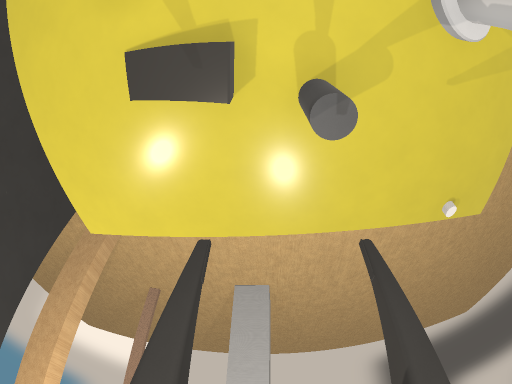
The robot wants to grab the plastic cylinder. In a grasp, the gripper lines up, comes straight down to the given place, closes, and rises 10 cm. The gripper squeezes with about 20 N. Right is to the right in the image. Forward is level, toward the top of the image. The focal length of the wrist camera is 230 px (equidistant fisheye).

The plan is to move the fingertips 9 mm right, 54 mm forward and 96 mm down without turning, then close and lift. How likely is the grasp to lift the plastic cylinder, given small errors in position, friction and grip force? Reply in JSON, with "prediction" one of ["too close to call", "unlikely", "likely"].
{"prediction": "too close to call"}

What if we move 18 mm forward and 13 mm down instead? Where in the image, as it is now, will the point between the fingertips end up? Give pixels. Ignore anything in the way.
(288, 206)

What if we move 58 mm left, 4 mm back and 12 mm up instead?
(188, 260)

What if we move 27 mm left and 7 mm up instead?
(240, 252)

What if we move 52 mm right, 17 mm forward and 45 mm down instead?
(355, 178)

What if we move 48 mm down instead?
(282, 192)

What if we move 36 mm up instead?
(292, 299)

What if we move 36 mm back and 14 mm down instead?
(281, 260)

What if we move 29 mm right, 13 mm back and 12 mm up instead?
(333, 271)
